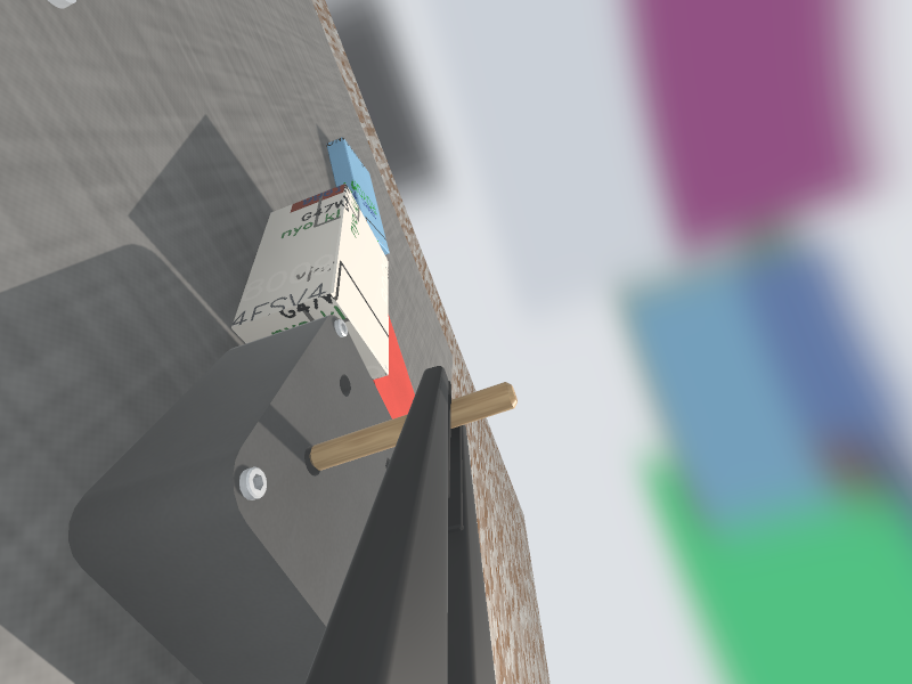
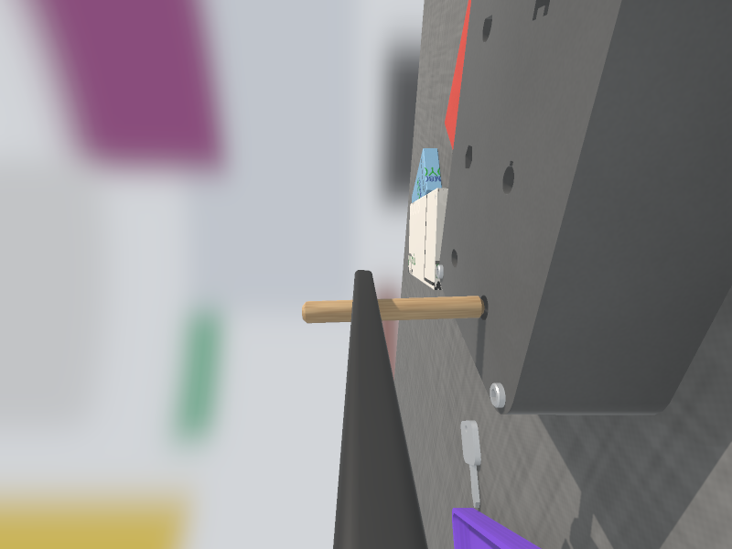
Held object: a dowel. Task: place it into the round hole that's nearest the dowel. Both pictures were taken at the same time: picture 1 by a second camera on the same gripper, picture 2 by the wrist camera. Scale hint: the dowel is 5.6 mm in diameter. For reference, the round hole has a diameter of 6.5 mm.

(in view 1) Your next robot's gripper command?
It's lined up and straight, so guide it straight in.
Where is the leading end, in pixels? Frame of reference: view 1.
[314, 458]
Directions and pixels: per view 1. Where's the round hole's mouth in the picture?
[312, 461]
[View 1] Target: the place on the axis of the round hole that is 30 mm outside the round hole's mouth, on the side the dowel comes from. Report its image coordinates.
[443, 423]
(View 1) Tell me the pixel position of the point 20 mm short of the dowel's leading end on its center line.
[397, 431]
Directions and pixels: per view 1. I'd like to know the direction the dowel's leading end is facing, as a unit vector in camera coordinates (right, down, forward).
[-0.93, 0.33, 0.19]
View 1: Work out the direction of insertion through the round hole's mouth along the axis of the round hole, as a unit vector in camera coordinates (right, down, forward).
[-0.94, 0.30, 0.16]
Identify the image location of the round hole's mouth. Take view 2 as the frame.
[483, 307]
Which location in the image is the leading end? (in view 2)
[481, 306]
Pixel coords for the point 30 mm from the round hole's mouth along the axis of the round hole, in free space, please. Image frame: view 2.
[365, 306]
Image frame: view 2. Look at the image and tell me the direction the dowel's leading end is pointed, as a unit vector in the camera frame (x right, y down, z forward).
[1.00, -0.03, 0.01]
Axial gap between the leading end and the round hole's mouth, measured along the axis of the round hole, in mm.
0.2 mm
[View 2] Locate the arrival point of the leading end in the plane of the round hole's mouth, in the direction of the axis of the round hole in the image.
[482, 306]
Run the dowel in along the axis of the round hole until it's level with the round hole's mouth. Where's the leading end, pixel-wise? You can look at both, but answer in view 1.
[313, 459]
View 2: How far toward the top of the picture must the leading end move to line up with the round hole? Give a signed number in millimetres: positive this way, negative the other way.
-0.2
